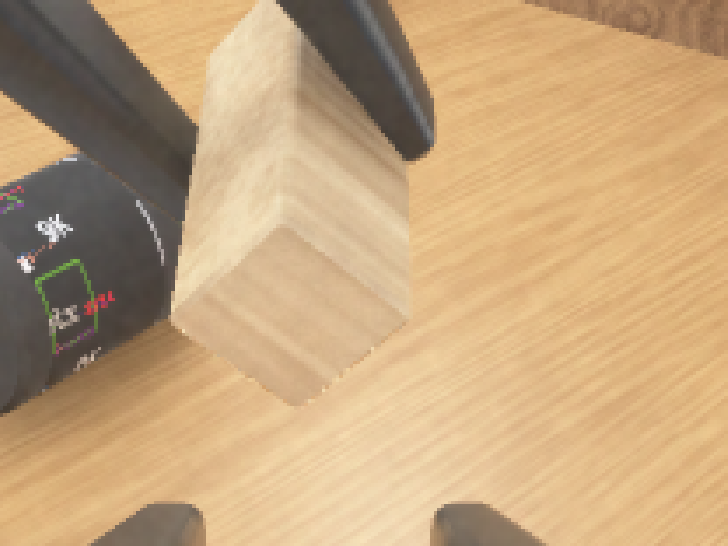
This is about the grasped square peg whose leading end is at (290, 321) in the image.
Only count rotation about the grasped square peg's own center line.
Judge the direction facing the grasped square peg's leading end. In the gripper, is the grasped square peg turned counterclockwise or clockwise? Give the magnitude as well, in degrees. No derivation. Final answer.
Counterclockwise, 11°
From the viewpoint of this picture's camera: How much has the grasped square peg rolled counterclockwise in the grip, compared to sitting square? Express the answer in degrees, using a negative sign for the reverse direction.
+11
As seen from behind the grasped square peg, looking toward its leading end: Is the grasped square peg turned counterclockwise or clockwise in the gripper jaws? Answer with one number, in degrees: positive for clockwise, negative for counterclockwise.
+11
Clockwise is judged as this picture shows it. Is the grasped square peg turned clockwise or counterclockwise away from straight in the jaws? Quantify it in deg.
Counterclockwise, 11°
